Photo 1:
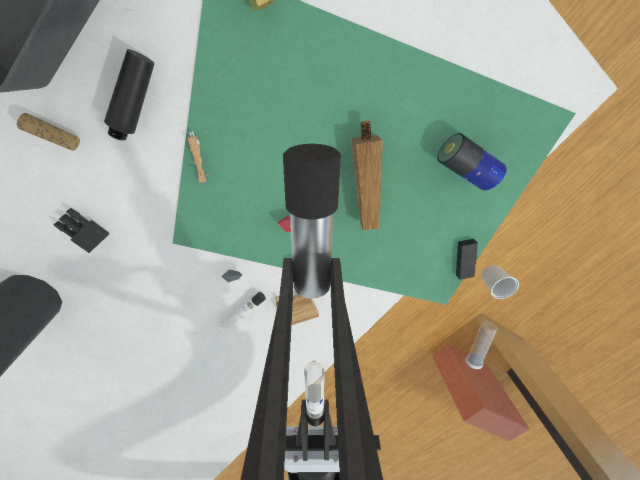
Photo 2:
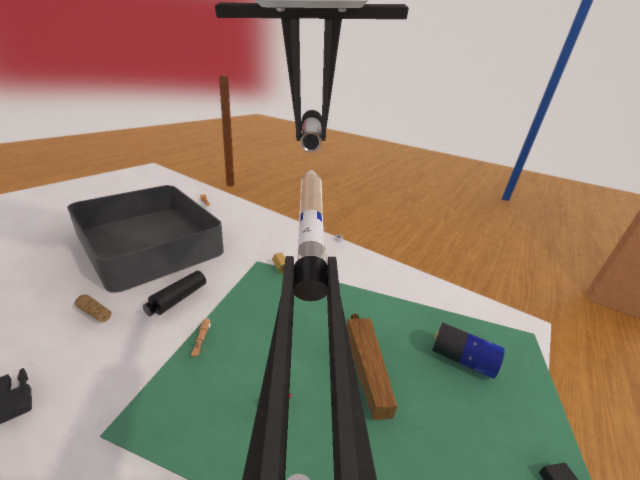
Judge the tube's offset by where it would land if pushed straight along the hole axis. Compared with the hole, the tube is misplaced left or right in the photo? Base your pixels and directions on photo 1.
Right
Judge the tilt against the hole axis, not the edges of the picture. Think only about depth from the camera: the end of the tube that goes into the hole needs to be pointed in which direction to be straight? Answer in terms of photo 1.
Away from the camera
